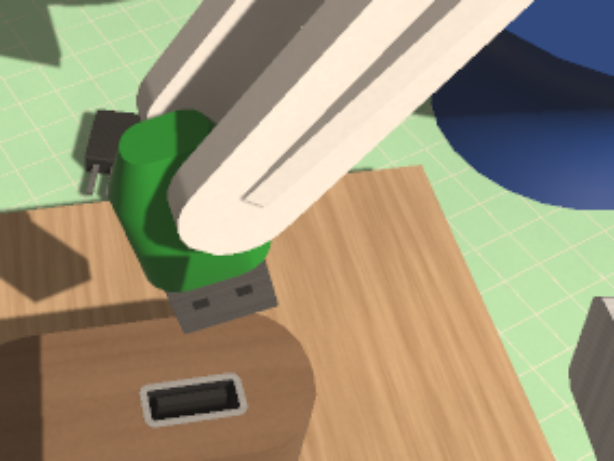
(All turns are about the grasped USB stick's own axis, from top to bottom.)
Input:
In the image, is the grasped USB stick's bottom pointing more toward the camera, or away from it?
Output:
Away
